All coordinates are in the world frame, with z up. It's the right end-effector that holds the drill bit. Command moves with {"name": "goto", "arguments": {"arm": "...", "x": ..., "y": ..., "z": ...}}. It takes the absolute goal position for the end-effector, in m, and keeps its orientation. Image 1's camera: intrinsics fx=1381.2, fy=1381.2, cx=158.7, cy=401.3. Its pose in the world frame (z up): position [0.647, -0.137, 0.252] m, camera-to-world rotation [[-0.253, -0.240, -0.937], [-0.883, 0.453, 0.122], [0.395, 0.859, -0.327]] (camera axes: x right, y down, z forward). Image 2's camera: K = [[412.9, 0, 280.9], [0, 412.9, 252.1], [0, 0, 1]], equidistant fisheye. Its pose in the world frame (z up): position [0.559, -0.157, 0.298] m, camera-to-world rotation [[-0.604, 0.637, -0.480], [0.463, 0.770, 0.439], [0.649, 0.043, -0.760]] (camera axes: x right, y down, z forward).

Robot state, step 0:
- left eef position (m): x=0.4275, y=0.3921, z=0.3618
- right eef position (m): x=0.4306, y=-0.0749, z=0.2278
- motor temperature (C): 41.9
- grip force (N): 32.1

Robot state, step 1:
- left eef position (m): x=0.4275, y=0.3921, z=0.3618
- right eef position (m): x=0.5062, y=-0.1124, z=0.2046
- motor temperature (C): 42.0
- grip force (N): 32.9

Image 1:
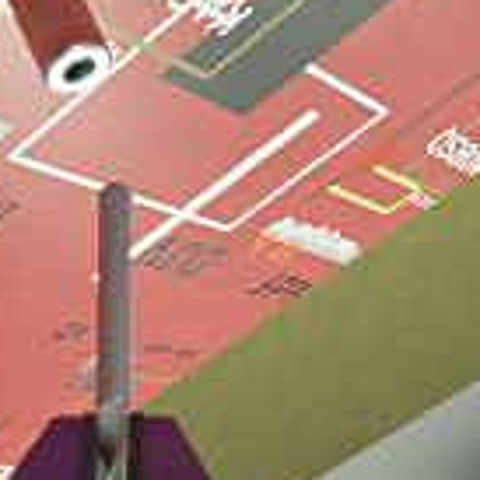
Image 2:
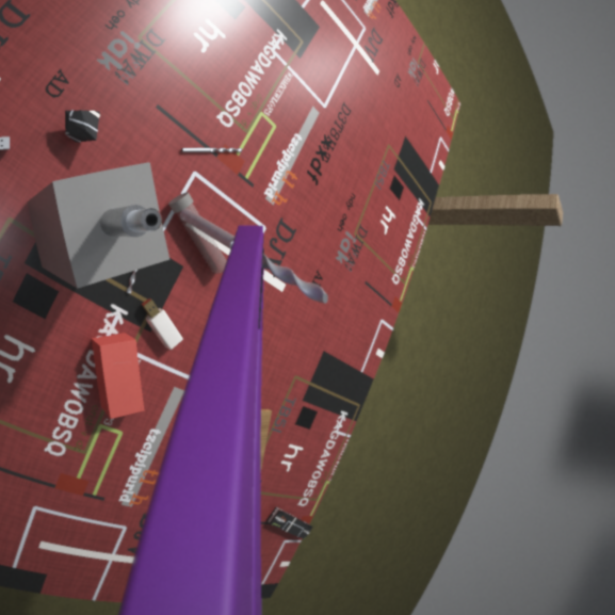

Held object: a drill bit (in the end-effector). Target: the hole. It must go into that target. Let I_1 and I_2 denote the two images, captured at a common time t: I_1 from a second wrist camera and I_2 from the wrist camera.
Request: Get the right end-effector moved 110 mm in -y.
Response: {"name": "goto", "arguments": {"arm": "right", "x": 0.5062, "y": -0.2224, "z": 0.2046}}

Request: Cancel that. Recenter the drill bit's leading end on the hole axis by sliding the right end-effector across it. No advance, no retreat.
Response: {"name": "goto", "arguments": {"arm": "right", "x": 0.5124, "y": -0.1150, "z": 0.2046}}

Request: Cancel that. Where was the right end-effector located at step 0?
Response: x=0.4306, y=-0.0749, z=0.2278

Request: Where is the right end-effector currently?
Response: x=0.5062, y=-0.1124, z=0.2046
